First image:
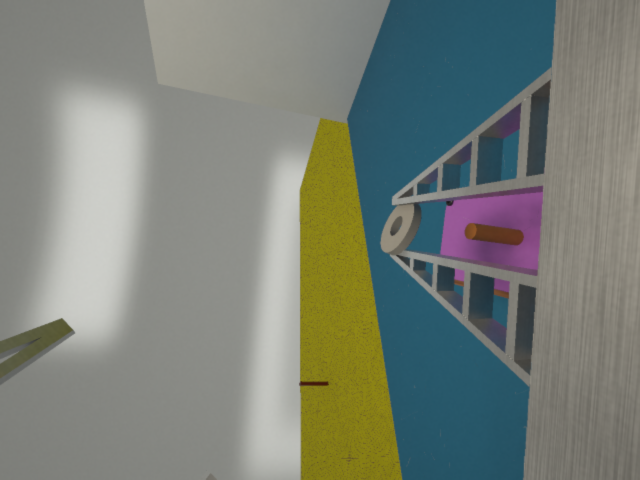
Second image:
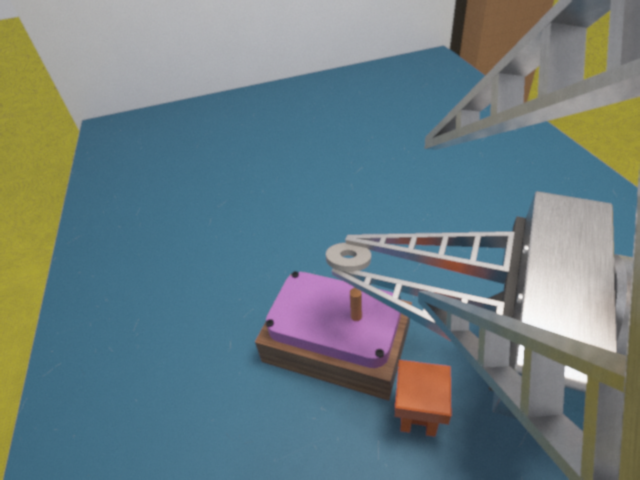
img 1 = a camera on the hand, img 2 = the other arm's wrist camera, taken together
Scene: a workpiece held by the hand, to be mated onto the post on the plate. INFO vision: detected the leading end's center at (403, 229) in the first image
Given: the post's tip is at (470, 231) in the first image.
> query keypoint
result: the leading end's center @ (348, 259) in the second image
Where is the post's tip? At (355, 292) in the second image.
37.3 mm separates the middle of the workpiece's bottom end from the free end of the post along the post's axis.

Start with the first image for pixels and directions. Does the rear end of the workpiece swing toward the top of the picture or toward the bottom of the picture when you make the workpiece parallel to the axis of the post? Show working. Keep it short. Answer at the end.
Leading end at (403, 229)
10 mm back along its center line: (387, 221)
If it were straight, that would be at (386, 227)
The difference has a component of 5.4 px toward the top of the picture
At about 1.97 px/mm, that's 5.4 / 1.97 = 2.7 mm
Its rear end leans asin(2.7 / 10) = 16° that way, so its leading end points toward the bottom of the picture
=> down
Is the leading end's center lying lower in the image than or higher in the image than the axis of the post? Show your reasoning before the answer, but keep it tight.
Leading end at (403, 229), post at (470, 231)
Gap along the axis ≈ 37.3 mm
Pushed straight on, it lands at (465, 237)
Its miss has a component of 7.2 px toward the bottom of the picture
Scale that way ≈ 1.86 px/mm
Offset = 7.2 / 1.86 = 3.9 mm
=> lower
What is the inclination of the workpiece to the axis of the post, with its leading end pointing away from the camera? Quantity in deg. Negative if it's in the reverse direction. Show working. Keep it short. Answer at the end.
If it were straight, the workpiece would be seen about 62° from end-on
It's seen about 65° from end-on
Its rear end leans 65 - 62 = 3° further from the camera, so its leading end points nearer to the camera
=> -3
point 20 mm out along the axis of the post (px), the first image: (437, 226)
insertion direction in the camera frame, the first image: [0.97, 0.11, 0.23]
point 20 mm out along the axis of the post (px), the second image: (354, 274)
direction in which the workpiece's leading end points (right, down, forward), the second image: [0.00, 0.87, 0.49]
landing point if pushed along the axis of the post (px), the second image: (350, 295)
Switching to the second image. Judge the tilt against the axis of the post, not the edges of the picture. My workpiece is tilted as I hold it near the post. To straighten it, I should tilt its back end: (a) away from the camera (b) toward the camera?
b
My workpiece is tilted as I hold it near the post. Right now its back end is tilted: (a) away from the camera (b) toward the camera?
a
